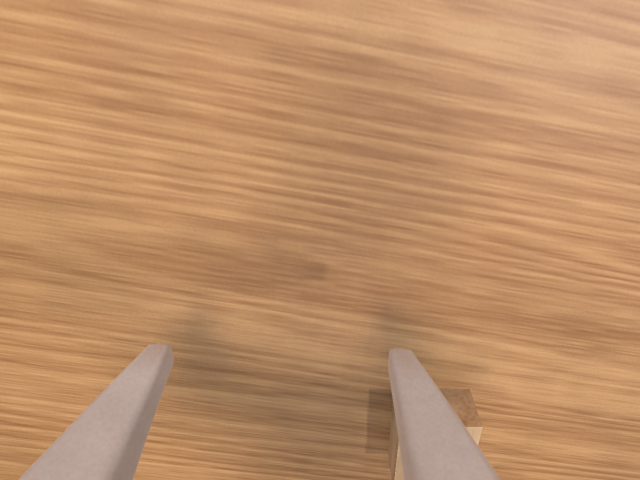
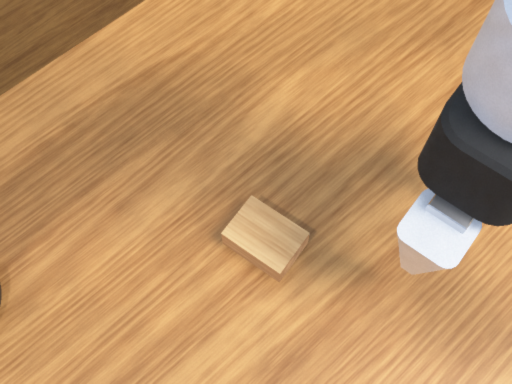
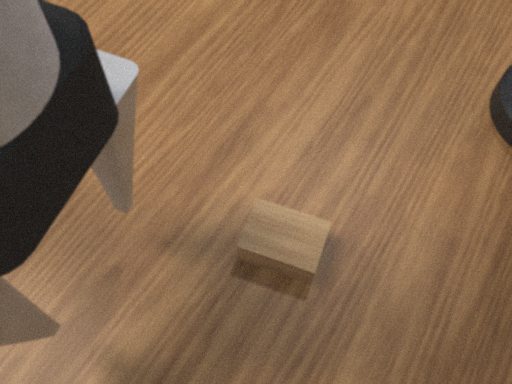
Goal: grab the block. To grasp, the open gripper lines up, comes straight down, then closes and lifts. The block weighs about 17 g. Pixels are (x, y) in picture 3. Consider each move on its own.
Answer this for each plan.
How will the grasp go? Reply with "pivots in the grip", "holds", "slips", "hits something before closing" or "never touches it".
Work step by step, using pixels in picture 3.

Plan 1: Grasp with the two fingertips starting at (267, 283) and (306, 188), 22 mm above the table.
Way in: clear.
Between the pads: nothing. They close 3 mm short of it.
Answer: never touches it

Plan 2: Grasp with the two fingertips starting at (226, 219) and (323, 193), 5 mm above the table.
Way in: clear.
The fingers overlap it by 14 mm from their tips.
They meet a corner or a slope.
That's too steep for friction to hold.
Answer: slips

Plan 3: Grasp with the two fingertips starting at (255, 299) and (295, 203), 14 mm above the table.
Way in: clear.
The fingers overlap it by 5 mm from their tips.
Width at the pads: 32 mm
Once gripped, the pads press on it head-on.
Weight: about 17 g
Center of mass: (283, 240), 1 mm horizontally from the middle of where it's gripped
The pads can hold that.
Answer: holds

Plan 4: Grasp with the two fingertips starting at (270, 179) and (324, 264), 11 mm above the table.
Way in: clear.
The fingers overlap it by 8 mm from their tips.
They meet a corner or a slope.
That's too steep for friction to hold.
Answer: slips

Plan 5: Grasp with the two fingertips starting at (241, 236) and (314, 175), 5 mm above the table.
Way in: a finger hits the block at (244, 232).
Answer: hits something before closing

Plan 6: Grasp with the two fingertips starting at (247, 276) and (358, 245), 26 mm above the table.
Way in: clear.
Between the pads: nothing. They close 7 mm short of it.
Answer: never touches it

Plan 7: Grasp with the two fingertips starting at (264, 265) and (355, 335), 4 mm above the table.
Way in: a finger hits the block at (269, 252).
Answer: hits something before closing
